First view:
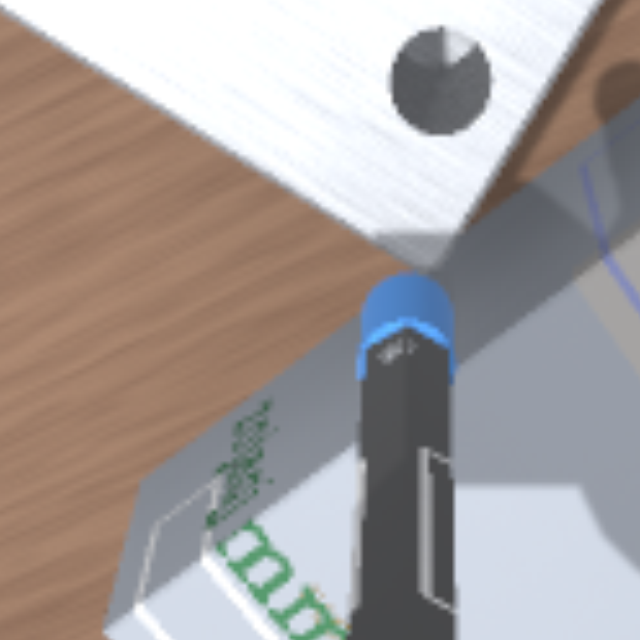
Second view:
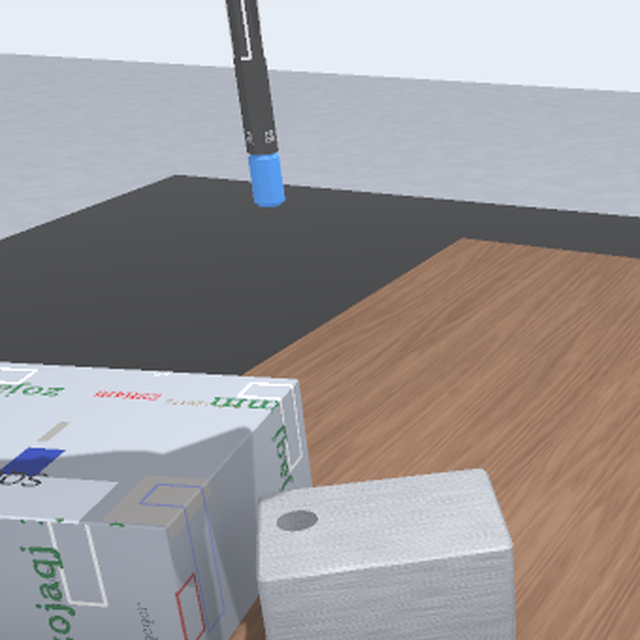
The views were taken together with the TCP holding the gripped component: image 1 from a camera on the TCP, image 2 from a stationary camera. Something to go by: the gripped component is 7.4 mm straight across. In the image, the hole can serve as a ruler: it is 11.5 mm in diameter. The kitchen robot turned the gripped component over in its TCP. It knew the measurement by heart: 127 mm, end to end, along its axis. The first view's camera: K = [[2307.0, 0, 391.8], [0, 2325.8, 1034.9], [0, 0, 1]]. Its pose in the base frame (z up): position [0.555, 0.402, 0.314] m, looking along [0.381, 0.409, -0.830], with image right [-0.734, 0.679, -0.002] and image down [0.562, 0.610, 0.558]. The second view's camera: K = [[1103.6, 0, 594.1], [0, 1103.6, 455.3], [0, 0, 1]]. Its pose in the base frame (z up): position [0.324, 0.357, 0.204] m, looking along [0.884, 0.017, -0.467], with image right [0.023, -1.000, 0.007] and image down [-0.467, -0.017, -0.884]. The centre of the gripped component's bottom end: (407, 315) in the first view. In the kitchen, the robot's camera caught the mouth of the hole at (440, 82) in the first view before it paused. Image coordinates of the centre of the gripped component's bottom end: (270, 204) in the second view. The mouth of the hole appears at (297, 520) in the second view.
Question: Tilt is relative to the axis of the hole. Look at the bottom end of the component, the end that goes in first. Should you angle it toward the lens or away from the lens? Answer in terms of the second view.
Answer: away
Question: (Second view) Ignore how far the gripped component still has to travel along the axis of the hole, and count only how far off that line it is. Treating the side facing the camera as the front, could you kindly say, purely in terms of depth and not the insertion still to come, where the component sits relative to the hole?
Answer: Behind it
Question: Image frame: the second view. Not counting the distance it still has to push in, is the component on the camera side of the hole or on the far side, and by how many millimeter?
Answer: On the far side, 0.9 mm.
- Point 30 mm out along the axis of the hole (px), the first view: (445, 147)
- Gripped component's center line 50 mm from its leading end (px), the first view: (403, 591)
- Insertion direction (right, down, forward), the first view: [0.00, -0.56, 0.83]
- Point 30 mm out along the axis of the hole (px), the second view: (283, 425)
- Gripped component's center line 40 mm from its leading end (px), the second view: (245, 31)
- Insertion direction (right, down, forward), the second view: [-0.01, 0.88, 0.47]
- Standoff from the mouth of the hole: 90.0 mm
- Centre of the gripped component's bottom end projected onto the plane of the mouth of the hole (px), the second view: (311, 517)
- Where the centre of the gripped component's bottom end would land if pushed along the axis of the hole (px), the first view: (405, 71)
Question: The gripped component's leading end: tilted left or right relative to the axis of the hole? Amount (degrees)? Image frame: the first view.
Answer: Right, 1 degree
